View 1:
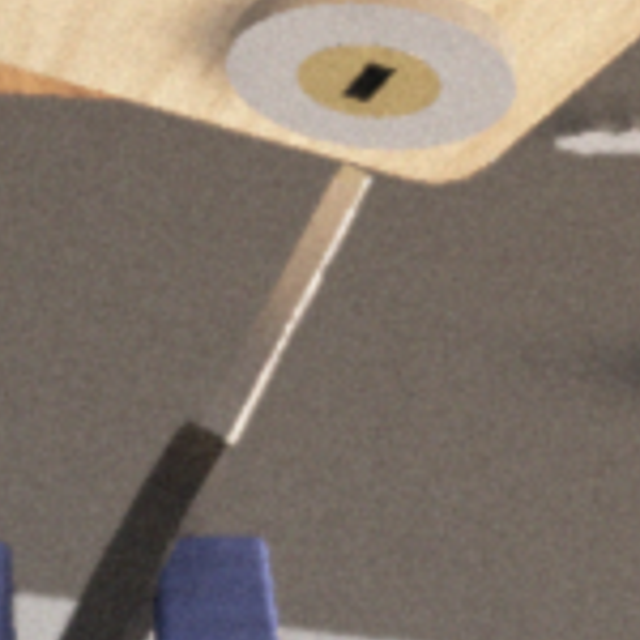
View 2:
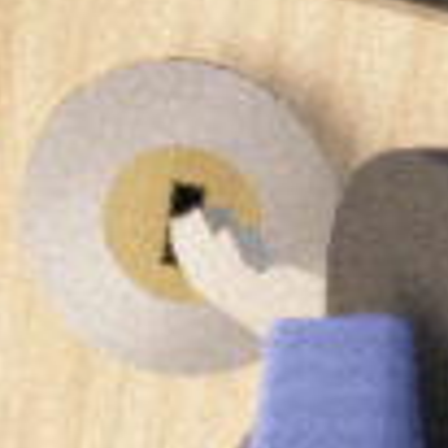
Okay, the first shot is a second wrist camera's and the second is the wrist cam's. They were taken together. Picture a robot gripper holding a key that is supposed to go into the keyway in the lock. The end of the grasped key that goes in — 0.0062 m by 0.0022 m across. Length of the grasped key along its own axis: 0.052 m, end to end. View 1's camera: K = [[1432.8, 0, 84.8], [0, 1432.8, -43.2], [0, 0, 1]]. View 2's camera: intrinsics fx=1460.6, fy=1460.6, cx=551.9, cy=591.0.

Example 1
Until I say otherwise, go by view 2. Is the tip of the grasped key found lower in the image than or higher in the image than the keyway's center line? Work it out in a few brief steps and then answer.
Tip at [187, 231], keyway at [184, 225]
Gap along the axis ≈ 8.4 mm
Pushed straight in, it lands at [186, 212]
Its miss has a component of 13.5 px up in the image
Scale that way ≈ 13.17 px/mm
Offset = 13.5 / 13.17 = 1.0 mm
=> higher

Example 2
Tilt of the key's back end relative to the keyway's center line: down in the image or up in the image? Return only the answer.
down

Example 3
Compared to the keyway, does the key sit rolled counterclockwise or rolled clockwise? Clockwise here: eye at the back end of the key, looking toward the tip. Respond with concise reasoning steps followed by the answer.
Across its tip, its midline runs from [186, 218] to [188, 244]
Matched to the keyway, that would run from [188, 218] to [185, 244]
So it's rolled about 14° counterclockwise
=> counterclockwise

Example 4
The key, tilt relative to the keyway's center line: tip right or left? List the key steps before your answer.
Tip at [187, 231]
30 mm back along its center line: [377, 351]
If it were straight, that would be at [191, 330]
The difference has a component of 185.7 px right
At about 18.17 px/mm, that's 185.7 / 18.17 = 10.2 mm
Its back end leans asin(10.2 / 30) = 20° that way, so its tip points left
=> left
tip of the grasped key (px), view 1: [355, 175]
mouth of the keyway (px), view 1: [368, 82]
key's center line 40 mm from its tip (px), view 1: [117, 620]
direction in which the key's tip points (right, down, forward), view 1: [0.50, -0.67, 0.55]
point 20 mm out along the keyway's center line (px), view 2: [185, 279]
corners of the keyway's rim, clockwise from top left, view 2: [172, 179], [207, 186], [195, 270], [160, 264]
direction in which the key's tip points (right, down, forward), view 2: [-0.55, -0.41, 0.73]
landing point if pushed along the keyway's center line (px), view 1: [363, 87]

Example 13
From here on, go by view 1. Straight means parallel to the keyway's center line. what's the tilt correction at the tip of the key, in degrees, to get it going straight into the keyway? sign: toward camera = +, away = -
+7°

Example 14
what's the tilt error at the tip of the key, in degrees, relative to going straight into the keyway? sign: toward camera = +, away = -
-7°
